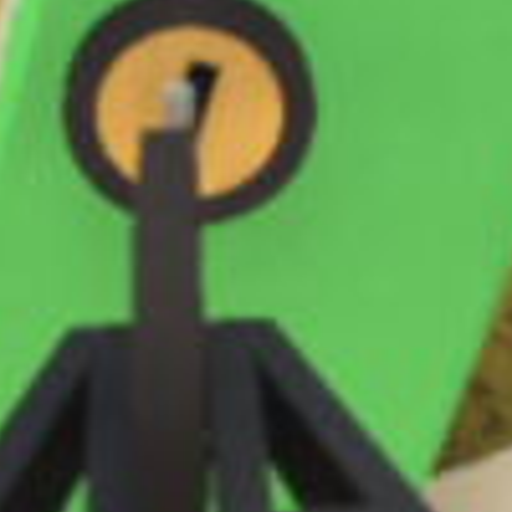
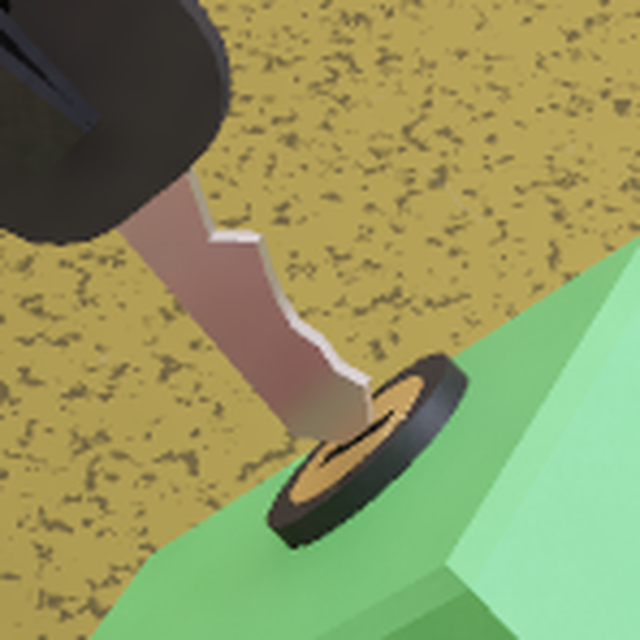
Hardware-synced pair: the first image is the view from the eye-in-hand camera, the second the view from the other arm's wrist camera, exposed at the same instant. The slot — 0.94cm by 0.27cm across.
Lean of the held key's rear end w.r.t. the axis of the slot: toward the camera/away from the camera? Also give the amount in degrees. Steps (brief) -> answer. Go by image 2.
If it were straight, the held key would be seen about 78° from end-on
It's seen about 78° from end-on
Its rear end leans 78 - 78 = 0°
Answer: 0°
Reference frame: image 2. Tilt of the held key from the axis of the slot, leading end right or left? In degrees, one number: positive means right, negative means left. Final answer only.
-3
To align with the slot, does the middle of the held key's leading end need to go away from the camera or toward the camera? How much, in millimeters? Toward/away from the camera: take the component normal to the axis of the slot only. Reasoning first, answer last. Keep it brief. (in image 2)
Image 2: leading end at [359, 431], slot at [356, 439]
Image 1: leading end at [180, 110], slot at [189, 114]
Let g be the gap along the axis, d the offset away from image 2's camera, and s the offset to the right in image 2
s ≈ 0.7 mm
In image 2 it looks 0.3 mm out along the axis: 0.98 g + 0.2 d = 0.3
In image 1 it looks -0.7 mm across the axis (right is positive): -0.91 d - 0.41 s = -0.7
Solving: g = 0.2 mm, d = 0.5 mm
Answer: toward, 0.5 mm
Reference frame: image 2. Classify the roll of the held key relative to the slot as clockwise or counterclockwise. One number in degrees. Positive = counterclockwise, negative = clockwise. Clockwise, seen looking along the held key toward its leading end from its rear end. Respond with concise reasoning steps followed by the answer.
Across its leading end, its midline runs from [347, 439] to [371, 422]
Matched to the slot, that would run from [349, 436] to [369, 425]
So it's rolled about 18° counterclockwise
Answer: 18
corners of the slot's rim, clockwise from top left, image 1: [189, 58], [221, 66], [189, 168], [157, 160]
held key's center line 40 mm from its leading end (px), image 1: [175, 403]
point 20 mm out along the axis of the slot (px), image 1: [197, 244]
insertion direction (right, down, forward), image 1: [0.00, -0.29, 0.96]
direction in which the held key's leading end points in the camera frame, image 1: [0.03, -0.24, 0.97]
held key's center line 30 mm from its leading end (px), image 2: [125, 154]
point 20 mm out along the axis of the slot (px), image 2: [190, 266]
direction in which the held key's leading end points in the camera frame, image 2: [0.65, 0.74, 0.19]
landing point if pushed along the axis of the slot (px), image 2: [361, 433]
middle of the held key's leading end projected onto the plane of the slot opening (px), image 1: [180, 109]
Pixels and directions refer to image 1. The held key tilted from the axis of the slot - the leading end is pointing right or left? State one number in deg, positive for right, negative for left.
1
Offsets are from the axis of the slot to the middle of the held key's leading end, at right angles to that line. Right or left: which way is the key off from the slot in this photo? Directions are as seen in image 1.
It's off to the left.
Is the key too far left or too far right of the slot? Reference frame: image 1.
left
